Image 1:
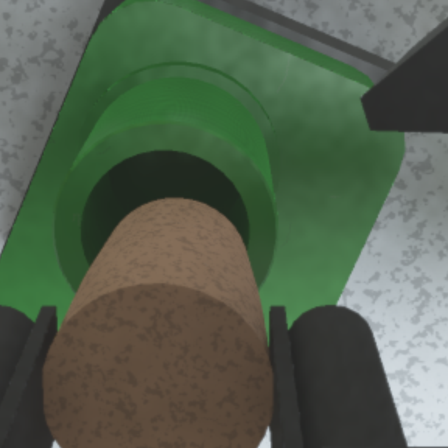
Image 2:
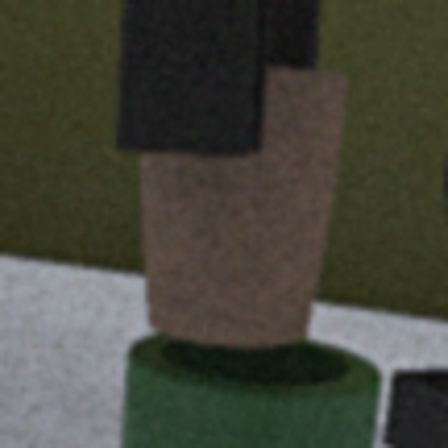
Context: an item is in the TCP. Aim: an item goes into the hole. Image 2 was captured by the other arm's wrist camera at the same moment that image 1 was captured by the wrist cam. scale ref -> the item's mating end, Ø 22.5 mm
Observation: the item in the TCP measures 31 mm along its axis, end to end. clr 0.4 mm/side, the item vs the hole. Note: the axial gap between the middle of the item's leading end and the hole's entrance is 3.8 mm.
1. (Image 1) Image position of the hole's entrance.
x=165, y=232

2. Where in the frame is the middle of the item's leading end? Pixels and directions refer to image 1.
x=175, y=267

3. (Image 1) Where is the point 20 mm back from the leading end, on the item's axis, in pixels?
x=165, y=339

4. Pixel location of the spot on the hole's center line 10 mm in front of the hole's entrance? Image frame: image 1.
x=160, y=259

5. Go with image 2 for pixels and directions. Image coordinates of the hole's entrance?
x=255, y=358

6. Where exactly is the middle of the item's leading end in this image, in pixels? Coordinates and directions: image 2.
x=227, y=326

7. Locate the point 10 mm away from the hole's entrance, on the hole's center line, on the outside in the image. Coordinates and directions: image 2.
x=264, y=278

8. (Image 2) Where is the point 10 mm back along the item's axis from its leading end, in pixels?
x=233, y=244

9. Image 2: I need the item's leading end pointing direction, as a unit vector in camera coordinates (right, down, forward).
[-0.07, 0.98, 0.21]

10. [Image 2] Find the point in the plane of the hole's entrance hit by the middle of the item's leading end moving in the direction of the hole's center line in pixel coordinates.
x=224, y=357

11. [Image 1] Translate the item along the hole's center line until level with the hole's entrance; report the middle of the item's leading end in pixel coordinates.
x=177, y=256

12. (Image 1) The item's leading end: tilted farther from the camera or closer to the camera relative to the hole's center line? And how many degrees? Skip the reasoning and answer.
2° closer

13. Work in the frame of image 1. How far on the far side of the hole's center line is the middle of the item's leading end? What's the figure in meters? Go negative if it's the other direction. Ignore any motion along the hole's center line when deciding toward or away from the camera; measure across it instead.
0.003

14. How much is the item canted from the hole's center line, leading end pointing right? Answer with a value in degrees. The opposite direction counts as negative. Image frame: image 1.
0
